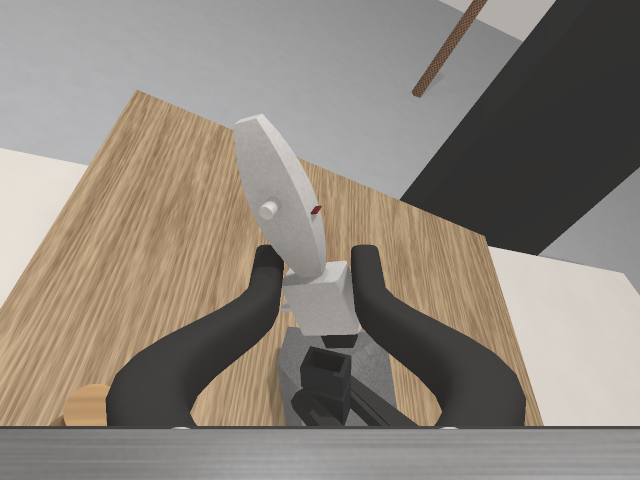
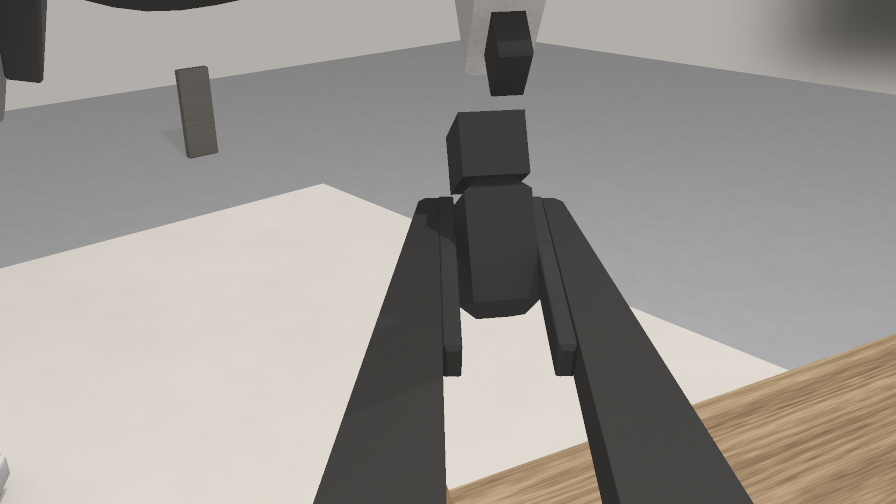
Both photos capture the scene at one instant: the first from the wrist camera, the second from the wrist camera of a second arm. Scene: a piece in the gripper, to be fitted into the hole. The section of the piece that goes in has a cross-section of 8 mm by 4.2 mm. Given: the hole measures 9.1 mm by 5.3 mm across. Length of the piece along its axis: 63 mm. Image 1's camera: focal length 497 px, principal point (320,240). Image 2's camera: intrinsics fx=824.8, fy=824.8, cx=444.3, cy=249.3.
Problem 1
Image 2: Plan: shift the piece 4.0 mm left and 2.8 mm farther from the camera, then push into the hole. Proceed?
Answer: No. Tilt the piece's back end 4° right and 19° closer to the camera, pivoting on its leading end. Then make that move, and push it straight in.

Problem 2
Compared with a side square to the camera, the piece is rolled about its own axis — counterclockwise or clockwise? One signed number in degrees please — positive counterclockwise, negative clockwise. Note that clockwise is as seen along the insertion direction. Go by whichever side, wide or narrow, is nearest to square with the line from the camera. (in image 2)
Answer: +14

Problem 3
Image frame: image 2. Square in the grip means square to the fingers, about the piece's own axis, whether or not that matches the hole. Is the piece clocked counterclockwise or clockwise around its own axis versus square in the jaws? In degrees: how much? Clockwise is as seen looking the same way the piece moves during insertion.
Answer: clockwise, 21°
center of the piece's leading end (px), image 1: (342,342)
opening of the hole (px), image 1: (326,361)
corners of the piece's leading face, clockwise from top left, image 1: (331,337), (357,337), (353,348), (327,348)
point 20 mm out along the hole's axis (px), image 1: (324,304)
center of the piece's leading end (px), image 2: (511,76)
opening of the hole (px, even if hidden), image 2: (483,124)
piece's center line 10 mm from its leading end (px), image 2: (500,12)
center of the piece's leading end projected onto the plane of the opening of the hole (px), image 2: (515,115)
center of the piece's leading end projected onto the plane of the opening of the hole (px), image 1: (342,355)

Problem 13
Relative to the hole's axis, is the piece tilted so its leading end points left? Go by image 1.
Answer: no

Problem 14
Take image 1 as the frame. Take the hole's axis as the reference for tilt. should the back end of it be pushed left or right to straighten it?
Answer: right
